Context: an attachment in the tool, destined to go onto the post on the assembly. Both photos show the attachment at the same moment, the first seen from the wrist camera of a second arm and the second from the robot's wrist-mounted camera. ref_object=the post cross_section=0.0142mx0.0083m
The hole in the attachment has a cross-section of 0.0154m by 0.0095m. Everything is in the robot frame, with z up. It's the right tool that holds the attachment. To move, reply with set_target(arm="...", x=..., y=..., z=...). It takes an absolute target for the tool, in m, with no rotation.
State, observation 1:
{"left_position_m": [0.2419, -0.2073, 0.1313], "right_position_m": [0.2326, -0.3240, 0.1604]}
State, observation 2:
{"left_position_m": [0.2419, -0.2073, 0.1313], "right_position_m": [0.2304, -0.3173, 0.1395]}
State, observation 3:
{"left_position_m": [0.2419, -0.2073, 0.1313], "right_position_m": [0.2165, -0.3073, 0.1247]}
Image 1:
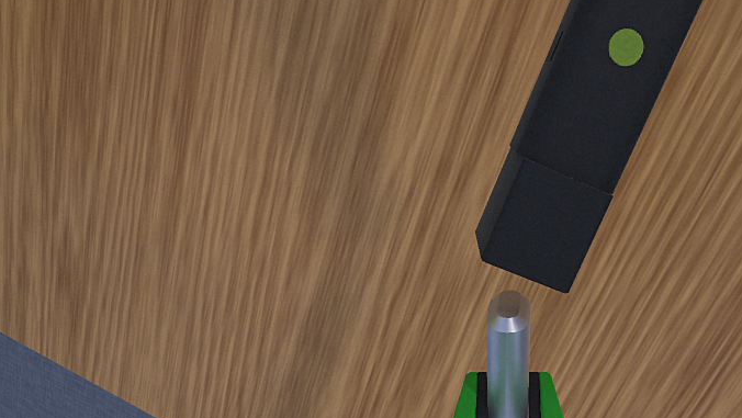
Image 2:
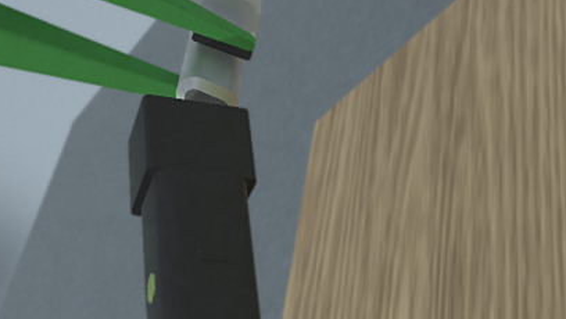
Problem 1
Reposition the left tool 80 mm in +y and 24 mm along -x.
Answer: set_target(arm="left", x=0.2179, y=-0.1273, z=0.1313)
